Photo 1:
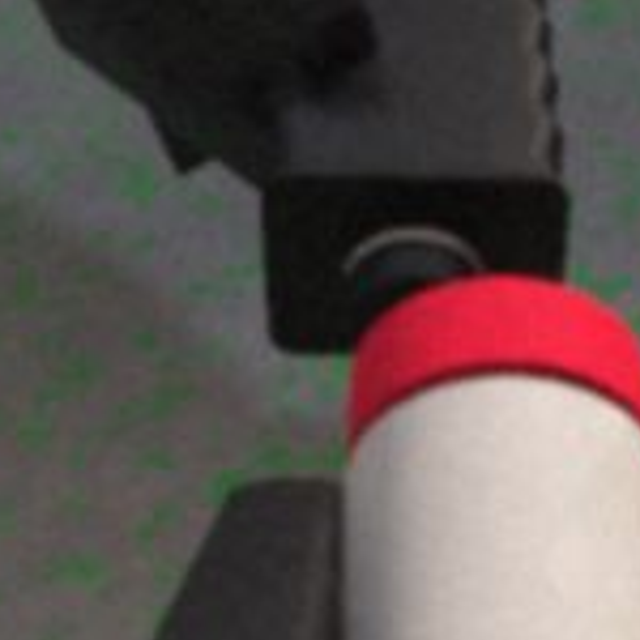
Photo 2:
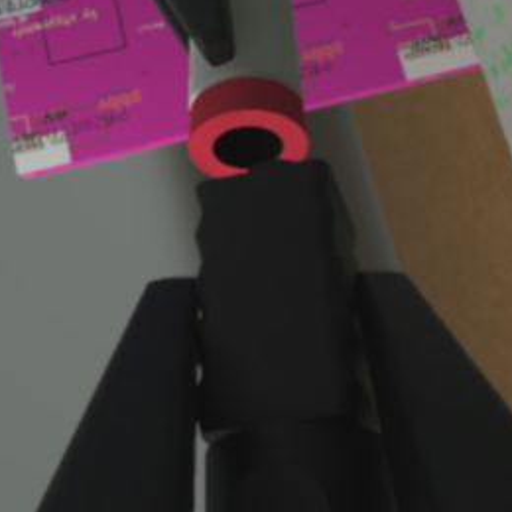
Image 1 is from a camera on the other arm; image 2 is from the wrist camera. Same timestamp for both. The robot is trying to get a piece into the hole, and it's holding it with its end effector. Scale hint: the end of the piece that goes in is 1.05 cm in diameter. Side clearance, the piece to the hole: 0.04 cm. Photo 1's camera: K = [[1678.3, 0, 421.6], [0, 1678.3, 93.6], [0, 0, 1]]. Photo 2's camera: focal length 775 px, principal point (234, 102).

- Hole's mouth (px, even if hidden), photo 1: (498, 386)
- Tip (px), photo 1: (413, 327)
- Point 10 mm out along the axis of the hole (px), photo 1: (493, 281)
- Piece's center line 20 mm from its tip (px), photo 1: (415, 154)
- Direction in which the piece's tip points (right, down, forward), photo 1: [0.00, 0.60, -0.80]
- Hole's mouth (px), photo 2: (248, 148)
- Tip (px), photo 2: (277, 178)
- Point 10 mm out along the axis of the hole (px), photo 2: (250, 199)
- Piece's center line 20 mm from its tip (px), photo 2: (286, 304)
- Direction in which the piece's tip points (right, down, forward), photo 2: [-0.02, -0.76, 0.65]
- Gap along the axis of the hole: 11.1 mm
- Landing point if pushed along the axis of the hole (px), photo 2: (272, 120)
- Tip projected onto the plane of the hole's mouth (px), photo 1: (412, 444)
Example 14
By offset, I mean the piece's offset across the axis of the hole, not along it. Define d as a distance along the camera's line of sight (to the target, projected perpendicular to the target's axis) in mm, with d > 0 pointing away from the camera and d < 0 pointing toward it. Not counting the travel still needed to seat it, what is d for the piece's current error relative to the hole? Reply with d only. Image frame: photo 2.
-6.9
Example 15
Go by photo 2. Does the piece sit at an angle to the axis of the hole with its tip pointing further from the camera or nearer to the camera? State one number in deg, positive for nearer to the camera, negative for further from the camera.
0
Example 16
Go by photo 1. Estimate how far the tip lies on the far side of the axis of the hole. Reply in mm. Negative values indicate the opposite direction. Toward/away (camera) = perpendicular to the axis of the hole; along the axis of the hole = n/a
+5.6
